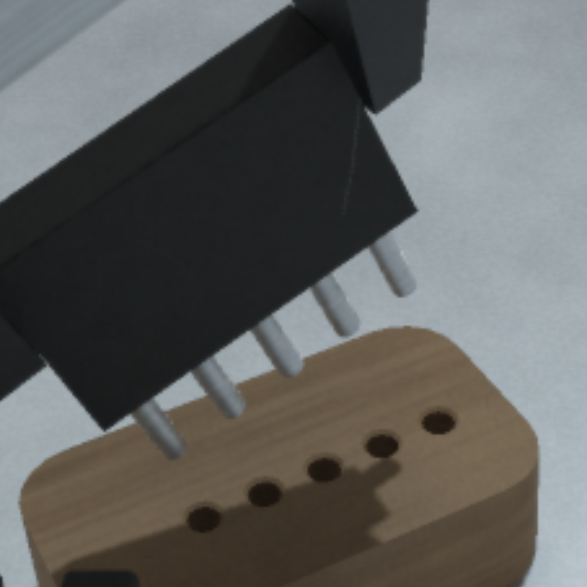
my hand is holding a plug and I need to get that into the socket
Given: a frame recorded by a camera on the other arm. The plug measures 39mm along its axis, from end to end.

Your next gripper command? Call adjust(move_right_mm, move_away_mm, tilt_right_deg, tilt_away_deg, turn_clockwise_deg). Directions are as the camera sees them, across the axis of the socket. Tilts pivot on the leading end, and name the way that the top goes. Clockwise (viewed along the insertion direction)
adjust(2.9, 1.0, 19, 9, -1)

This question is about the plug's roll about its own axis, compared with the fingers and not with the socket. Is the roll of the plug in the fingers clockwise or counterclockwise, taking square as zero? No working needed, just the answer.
clockwise

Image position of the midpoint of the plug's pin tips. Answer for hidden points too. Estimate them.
(290, 366)

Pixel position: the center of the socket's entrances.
(323, 467)

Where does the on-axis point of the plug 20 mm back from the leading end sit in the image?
(218, 257)

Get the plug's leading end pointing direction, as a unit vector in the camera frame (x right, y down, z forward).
[0.39, 0.65, 0.66]

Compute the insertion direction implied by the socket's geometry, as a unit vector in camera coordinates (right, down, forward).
[0.07, 0.81, 0.58]

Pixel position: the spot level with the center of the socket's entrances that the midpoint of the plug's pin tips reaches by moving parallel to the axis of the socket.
(300, 475)
